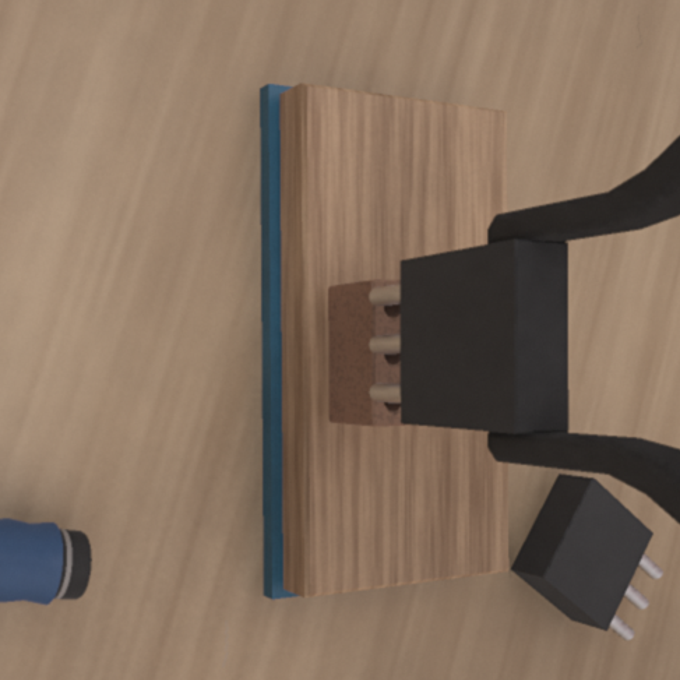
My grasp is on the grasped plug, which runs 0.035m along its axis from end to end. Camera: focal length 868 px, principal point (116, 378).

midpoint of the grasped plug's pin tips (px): (377, 344)
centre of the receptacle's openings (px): (394, 353)
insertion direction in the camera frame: [-0.38, -0.01, 0.93]
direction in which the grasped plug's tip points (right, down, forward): [-0.34, -0.01, 0.94]
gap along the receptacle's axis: 0.8 mm

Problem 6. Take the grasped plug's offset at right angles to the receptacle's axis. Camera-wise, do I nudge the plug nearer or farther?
farther

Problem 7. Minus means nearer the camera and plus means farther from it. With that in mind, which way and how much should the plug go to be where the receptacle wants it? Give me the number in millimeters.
+4.3 mm

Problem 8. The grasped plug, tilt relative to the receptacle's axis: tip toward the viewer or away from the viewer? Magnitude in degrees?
away, 3°

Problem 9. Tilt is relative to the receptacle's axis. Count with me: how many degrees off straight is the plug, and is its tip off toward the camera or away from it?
3 degrees, away from the camera.

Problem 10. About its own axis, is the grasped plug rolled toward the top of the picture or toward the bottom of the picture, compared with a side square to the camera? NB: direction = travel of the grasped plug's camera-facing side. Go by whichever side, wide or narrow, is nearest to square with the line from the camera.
up
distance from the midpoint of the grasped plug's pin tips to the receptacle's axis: 4.6 mm
